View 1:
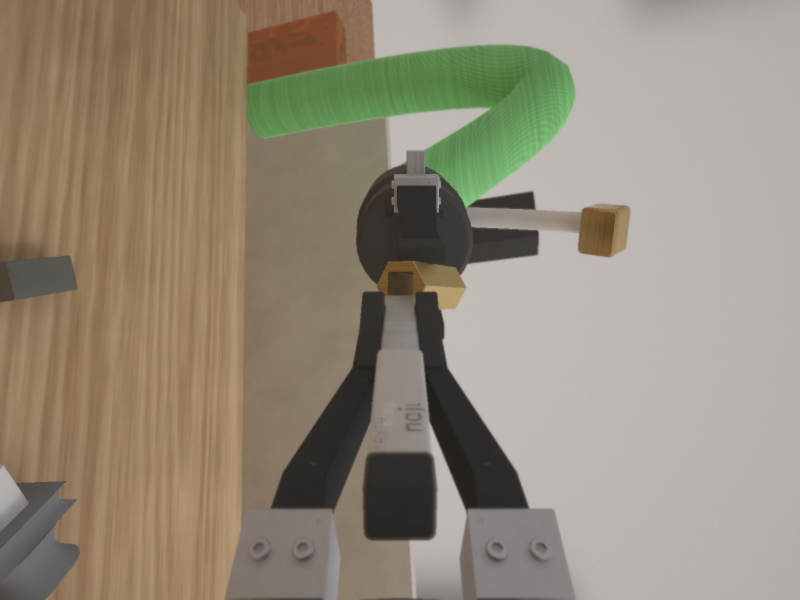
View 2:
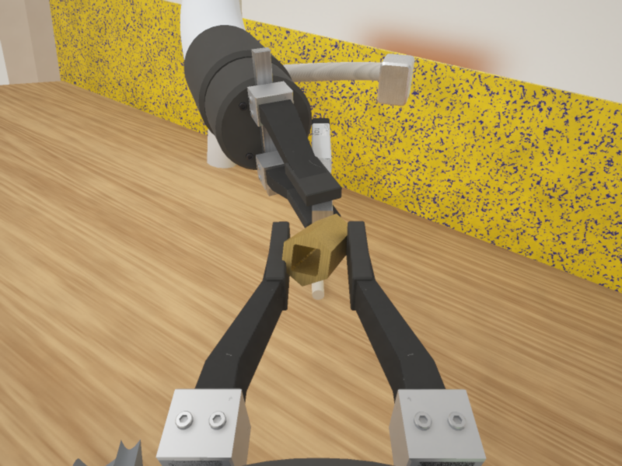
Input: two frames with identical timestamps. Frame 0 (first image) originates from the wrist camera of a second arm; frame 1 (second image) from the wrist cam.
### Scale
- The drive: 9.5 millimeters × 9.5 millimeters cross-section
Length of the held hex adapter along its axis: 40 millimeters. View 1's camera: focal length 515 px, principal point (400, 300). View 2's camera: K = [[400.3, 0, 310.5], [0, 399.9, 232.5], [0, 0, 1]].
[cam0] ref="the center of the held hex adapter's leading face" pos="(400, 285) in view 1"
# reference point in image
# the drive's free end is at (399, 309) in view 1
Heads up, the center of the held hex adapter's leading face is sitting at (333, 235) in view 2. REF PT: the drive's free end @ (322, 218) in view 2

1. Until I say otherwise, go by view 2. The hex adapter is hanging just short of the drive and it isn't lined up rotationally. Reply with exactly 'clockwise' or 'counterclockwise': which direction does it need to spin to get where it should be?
counterclockwise
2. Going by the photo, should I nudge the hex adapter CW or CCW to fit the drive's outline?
Nudge it 4° CCW.
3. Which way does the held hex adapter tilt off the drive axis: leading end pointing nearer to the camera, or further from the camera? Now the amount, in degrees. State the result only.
29° further
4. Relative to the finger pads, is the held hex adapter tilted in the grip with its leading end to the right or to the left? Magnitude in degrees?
16° right
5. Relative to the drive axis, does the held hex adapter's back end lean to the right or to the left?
left
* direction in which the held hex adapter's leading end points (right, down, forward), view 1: [-0.46, 0.00, -0.89]
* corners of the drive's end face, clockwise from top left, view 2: (311, 210), (333, 210), (332, 226), (312, 226)
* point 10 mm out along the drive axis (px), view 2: (322, 233)
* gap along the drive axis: 11.6 mm
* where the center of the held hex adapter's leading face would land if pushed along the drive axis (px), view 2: (332, 218)
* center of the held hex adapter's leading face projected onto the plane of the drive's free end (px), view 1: (400, 295)
